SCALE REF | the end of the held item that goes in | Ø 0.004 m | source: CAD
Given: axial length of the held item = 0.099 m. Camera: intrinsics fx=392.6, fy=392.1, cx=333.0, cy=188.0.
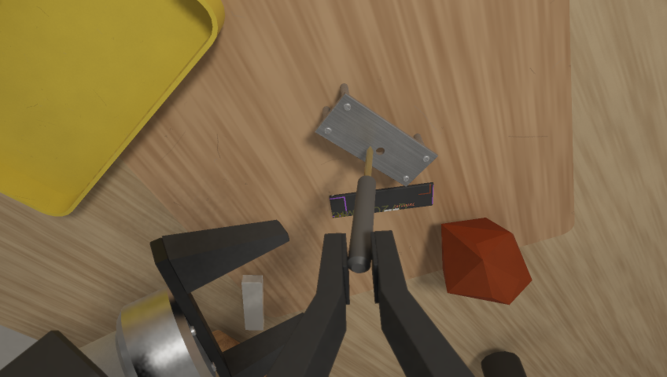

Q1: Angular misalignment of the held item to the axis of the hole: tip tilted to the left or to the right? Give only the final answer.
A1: right
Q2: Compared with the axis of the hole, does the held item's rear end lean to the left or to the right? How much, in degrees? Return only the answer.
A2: 9° left
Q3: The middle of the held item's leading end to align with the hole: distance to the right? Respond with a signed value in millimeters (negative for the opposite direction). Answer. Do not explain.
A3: +5.1
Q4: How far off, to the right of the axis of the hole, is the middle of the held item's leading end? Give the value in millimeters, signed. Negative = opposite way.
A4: -5.1
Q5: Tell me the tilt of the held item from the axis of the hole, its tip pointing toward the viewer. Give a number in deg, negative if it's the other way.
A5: -5
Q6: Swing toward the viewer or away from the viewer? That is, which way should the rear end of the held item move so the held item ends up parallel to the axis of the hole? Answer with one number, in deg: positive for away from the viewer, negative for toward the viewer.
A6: +5
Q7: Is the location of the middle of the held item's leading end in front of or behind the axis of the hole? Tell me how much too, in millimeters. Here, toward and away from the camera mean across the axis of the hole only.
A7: 5.9 mm in front
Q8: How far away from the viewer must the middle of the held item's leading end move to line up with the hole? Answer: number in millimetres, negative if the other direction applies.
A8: +5.9
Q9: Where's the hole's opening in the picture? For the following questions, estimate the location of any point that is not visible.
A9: (380, 151)
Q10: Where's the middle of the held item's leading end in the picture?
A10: (370, 146)
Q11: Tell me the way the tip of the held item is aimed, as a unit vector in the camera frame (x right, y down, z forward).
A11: [0.12, -0.58, 0.81]
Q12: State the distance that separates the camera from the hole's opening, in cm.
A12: 24.2 cm
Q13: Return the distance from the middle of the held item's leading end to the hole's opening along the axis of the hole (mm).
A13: 1.1
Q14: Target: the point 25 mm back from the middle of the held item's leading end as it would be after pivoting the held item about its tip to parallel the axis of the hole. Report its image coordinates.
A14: (375, 170)
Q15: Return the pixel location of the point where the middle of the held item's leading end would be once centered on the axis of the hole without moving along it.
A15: (380, 152)
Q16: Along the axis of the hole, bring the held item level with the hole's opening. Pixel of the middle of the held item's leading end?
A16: (370, 145)
